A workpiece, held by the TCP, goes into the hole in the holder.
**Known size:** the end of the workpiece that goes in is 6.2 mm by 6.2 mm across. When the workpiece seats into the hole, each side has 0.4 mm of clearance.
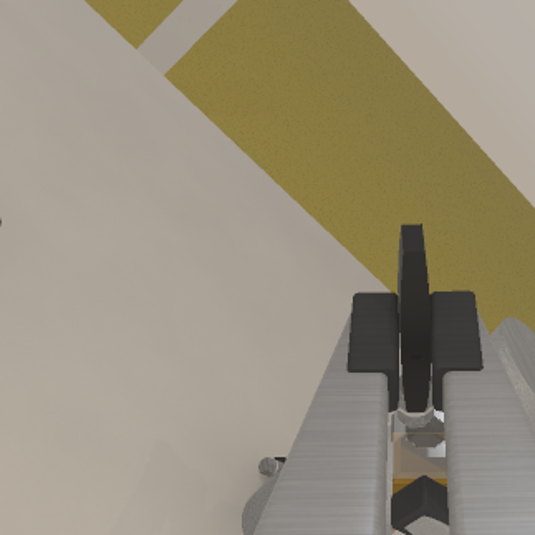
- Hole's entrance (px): (425, 431)
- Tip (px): (415, 418)
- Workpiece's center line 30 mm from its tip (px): (413, 274)
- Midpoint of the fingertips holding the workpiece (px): (414, 313)
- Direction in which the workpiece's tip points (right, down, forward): [0.01, 0.81, 0.58]
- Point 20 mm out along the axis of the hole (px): (430, 352)
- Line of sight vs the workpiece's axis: 47.7°
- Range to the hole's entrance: 16.0 cm
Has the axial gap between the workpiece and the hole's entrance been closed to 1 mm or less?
No
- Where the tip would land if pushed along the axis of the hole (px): (415, 431)
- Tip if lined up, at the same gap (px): (426, 418)
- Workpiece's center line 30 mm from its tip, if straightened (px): (420, 290)
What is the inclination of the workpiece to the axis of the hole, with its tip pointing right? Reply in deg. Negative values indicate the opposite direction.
2.5
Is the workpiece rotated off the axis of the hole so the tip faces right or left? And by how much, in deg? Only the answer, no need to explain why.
Right, 2.5°
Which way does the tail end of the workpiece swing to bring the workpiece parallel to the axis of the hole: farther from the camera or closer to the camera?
Closer
